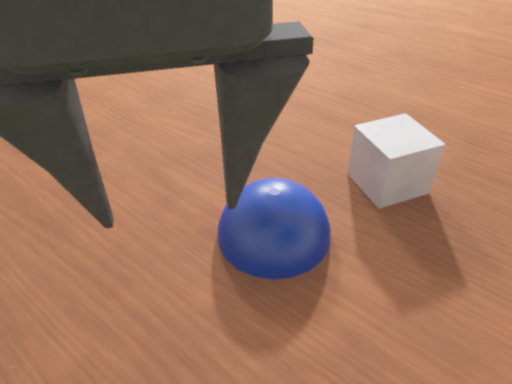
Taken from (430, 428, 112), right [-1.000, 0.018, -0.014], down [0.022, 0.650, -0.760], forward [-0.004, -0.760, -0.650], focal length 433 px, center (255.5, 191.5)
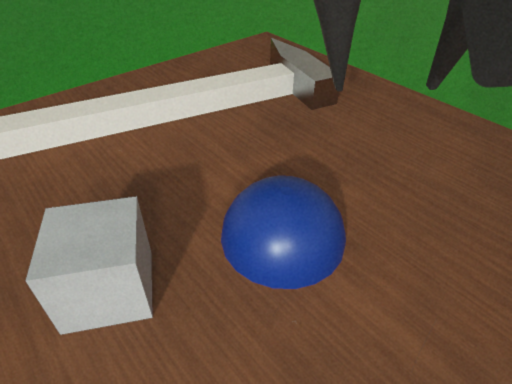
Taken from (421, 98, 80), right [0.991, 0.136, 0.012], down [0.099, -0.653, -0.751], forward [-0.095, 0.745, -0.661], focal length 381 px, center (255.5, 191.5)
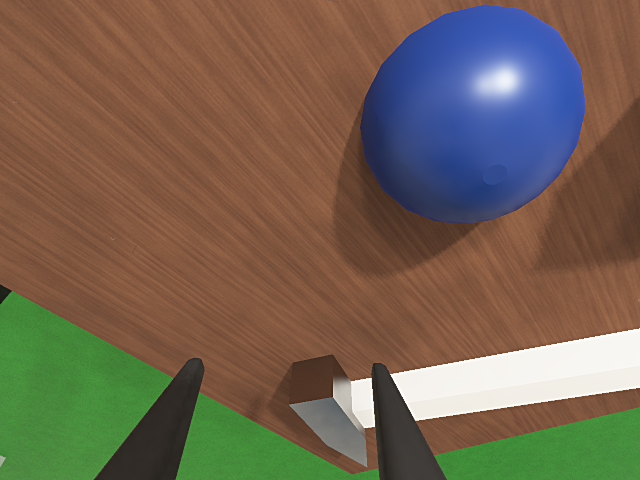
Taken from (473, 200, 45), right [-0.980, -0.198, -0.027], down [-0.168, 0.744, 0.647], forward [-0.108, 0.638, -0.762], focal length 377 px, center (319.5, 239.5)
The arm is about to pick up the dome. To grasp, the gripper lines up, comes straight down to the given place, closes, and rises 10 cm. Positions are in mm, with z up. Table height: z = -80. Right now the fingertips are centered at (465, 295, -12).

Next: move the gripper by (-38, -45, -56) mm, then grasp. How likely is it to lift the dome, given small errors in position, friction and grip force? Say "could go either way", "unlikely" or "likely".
unlikely

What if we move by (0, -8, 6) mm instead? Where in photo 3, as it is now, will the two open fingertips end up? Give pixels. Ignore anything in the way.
(196, 370) and (382, 375)

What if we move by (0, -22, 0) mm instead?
(203, 315) and (398, 320)

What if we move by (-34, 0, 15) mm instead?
(323, 431) and (505, 437)

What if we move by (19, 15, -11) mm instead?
(151, 351) and (297, 355)

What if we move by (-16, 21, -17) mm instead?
(260, 359) and (394, 362)

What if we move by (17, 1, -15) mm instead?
(160, 315) and (314, 319)

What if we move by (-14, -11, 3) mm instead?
(255, 361) and (439, 366)
